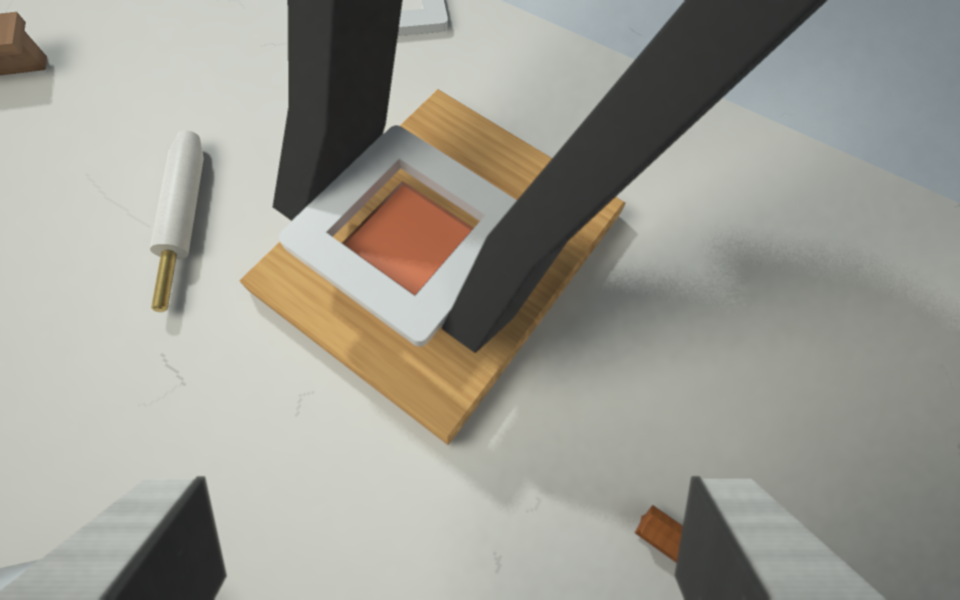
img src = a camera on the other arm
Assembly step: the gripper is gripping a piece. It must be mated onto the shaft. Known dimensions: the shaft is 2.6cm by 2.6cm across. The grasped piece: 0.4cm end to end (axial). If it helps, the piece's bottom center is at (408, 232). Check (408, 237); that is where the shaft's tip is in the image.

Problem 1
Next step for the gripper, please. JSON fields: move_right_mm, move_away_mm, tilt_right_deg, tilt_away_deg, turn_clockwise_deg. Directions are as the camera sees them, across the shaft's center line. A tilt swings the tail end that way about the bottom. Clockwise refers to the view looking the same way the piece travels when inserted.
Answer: {"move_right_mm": -0.1, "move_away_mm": 0.0, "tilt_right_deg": 0, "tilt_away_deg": 0, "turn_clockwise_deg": 0}
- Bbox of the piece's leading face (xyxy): [280, 132, 530, 350]
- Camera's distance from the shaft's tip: 13.3 cm
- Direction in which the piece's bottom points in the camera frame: [-0.05, 0.39, 0.92]
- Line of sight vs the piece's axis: 30°
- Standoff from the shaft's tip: 2.5 mm
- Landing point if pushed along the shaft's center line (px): (408, 237)
